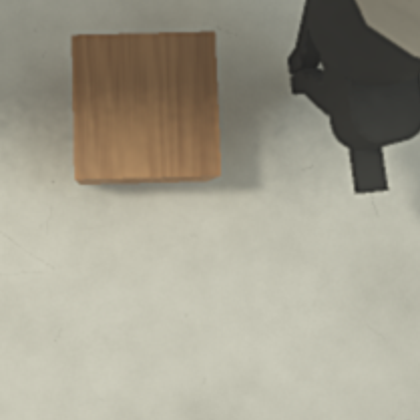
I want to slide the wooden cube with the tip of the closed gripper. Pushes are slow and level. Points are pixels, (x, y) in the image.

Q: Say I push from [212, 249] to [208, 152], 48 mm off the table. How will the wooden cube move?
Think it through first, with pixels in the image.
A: In the image, it goes mostly up.
The center of mass is at [143, 112]. Projected to the push's height, it's at [144, 108].
The push's line passes right of the center of mass.
Pushing up, right of the center of mass, turns it counterclockwise.
Answer: It slides, and turns counterclockwise by about 20° (seen from above).
